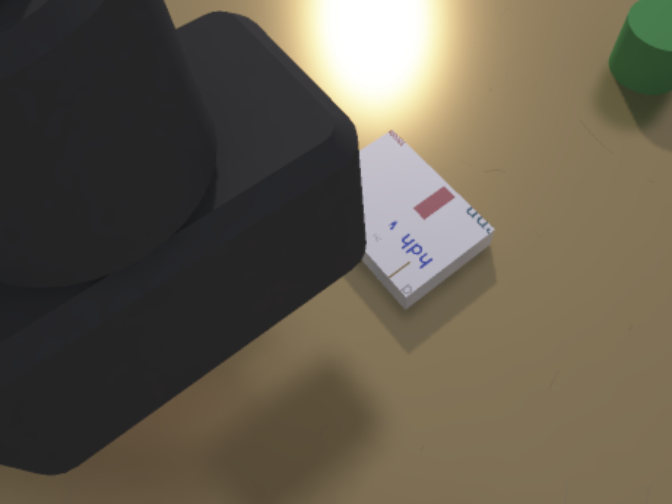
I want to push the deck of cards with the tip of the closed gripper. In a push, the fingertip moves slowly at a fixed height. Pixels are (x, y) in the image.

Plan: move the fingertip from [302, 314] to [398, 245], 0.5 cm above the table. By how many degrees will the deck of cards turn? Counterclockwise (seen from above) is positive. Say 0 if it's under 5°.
18
